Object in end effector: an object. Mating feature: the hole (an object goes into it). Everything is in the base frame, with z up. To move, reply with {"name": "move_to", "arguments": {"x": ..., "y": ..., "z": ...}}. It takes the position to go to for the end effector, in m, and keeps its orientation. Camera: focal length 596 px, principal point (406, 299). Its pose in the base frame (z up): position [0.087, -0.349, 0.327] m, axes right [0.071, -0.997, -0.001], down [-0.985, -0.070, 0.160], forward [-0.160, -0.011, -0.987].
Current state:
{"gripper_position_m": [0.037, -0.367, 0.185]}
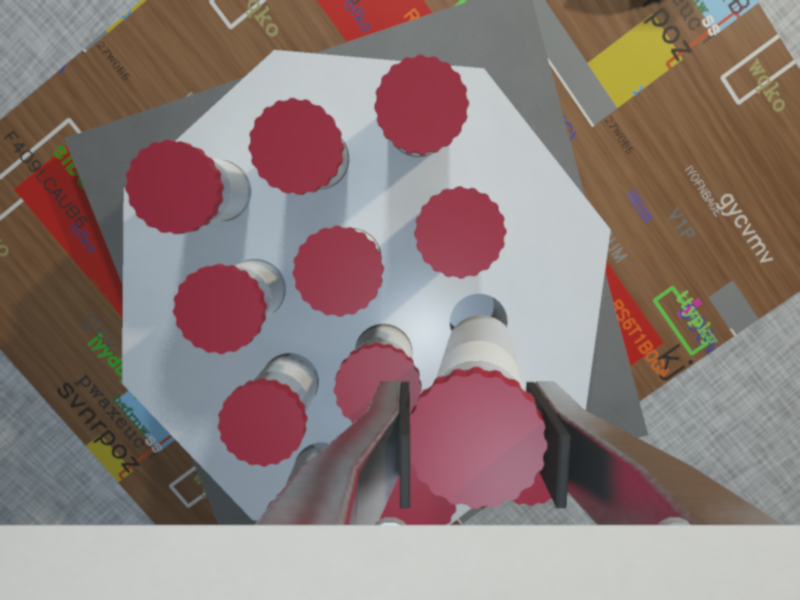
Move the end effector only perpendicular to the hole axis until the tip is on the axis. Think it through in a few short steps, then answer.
Now at [0.037, -0.367, 0.185]
Move by [0.003, -0.003, 0.000]
x: 0.037 + 0.003 = 0.040
y: -0.367 - 0.003 = -0.370
z: 0.185 + 0.000 = 0.185
=> {"name": "move_to", "arguments": {"x": 0.040, "y": -0.370, "z": 0.185}}
